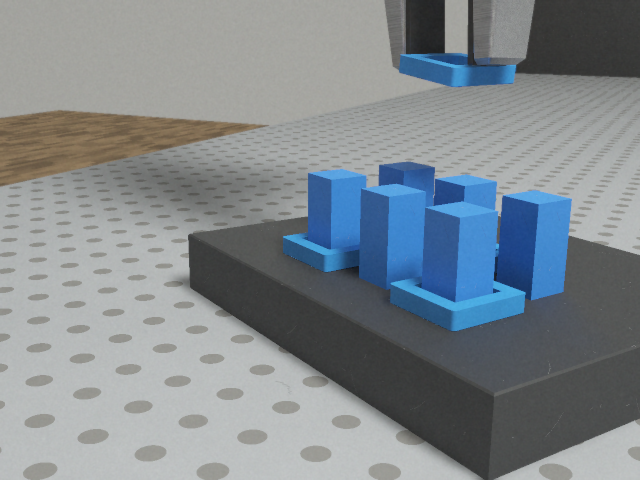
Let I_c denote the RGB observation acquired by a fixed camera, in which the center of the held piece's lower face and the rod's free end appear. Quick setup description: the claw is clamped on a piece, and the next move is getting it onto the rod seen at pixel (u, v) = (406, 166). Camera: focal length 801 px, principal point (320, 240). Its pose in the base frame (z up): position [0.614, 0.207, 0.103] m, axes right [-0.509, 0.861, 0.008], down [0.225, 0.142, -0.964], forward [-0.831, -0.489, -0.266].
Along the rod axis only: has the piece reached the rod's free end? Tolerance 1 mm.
No
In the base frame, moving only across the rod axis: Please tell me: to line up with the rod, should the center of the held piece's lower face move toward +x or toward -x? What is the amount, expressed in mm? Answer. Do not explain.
3.9 mm -x
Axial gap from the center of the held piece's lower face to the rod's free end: 32.3 mm
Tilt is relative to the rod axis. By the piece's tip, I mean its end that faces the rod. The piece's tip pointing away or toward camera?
away
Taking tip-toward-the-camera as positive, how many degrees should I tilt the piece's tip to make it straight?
4.9 degrees
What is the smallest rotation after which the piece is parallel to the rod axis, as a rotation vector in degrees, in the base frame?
[5, -3, 0]
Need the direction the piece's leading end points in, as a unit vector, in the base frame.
[-0.05, -0.09, -0.99]
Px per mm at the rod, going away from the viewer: 0.5
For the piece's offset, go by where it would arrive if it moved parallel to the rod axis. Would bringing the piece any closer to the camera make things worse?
Yes
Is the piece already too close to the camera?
Yes
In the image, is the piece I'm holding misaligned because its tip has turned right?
No
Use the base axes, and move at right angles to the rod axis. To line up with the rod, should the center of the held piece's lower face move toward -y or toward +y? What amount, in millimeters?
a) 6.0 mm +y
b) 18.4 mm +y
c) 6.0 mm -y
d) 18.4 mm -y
d
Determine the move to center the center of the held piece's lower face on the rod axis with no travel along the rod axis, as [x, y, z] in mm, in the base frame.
[-3.9, -18.4, 0.0]
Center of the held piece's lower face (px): (455, 78)
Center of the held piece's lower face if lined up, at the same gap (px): (410, 75)
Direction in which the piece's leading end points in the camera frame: [-0.06, 0.93, 0.36]
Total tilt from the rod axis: 6.2°
